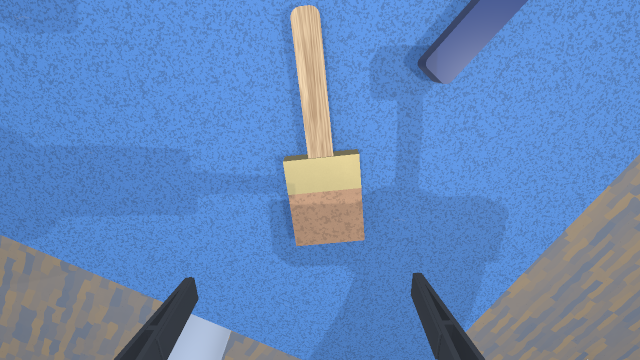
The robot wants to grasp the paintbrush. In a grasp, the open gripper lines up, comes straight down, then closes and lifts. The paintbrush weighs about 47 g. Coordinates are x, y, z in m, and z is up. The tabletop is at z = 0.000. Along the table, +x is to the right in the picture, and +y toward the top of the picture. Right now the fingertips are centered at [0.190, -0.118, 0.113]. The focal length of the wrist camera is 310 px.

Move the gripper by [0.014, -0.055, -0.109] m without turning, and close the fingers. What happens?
The fingers miss it, and close on air.

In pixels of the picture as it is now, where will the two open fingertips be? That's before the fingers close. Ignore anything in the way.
[271, 252] and [385, 249]

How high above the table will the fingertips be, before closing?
0.004 m

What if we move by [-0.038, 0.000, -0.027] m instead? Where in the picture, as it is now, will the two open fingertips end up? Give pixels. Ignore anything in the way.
[144, 252] and [324, 248]

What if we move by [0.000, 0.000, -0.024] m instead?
[214, 256] and [398, 252]
